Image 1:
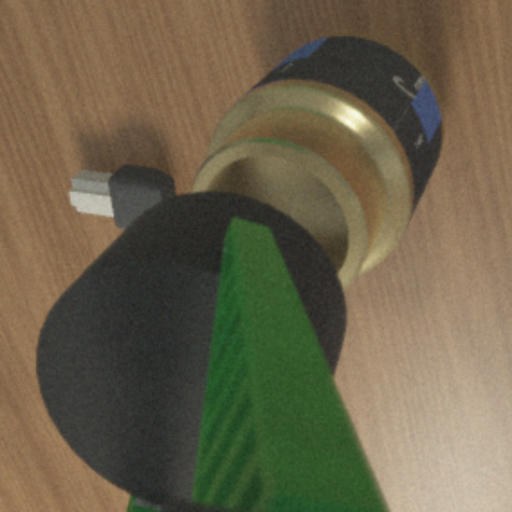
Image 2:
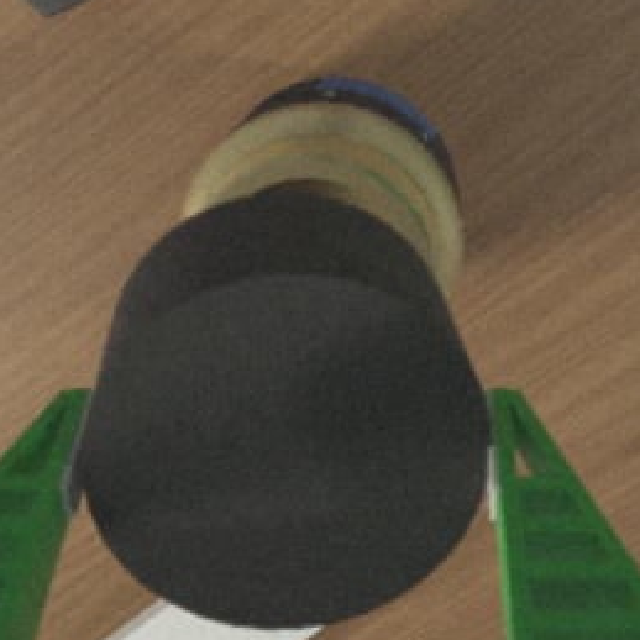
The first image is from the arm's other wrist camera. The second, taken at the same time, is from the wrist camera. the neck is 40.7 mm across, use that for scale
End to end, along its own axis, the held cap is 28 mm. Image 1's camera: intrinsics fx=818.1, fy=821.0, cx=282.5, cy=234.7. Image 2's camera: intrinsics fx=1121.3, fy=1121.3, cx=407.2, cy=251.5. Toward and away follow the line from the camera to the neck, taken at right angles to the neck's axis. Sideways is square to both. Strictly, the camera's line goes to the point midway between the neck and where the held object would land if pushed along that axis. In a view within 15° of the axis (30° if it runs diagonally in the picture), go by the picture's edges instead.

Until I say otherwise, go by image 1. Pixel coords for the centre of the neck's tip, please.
(273, 228)

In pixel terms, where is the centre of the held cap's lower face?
(224, 306)

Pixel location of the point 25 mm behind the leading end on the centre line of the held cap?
(180, 382)

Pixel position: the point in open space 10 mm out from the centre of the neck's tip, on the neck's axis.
(255, 251)

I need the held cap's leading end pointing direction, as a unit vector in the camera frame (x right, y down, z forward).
[0.21, -0.40, 0.89]

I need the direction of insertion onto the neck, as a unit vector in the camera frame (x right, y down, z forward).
[0.35, -0.48, 0.81]

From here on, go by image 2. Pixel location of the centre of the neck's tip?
(310, 280)

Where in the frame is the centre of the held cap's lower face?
(283, 352)

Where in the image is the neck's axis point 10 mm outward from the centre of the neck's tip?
(303, 300)

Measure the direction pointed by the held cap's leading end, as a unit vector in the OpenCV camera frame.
[-0.14, -0.36, 0.92]

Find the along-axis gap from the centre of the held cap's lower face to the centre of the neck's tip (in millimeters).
27.9 mm

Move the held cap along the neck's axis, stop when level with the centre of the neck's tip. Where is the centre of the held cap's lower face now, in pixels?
(304, 289)

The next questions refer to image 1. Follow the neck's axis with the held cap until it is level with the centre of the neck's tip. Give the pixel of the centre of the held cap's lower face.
(277, 234)

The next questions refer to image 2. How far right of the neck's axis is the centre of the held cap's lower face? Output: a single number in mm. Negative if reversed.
-0.4

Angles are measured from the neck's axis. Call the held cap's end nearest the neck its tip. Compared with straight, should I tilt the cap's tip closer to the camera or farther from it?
Farther from the camera.

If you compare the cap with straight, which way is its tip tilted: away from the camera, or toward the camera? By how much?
Toward the camera, 2 degrees

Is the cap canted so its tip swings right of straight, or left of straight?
Left

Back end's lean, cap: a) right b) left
a

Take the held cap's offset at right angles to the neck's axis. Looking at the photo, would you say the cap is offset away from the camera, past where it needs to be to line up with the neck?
Yes

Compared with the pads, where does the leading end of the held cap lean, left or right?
Left

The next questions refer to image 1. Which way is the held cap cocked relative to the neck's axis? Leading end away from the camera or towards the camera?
Away

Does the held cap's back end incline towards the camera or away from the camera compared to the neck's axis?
Towards

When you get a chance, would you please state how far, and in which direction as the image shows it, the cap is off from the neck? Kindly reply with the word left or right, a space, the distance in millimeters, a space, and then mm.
right 1.5 mm
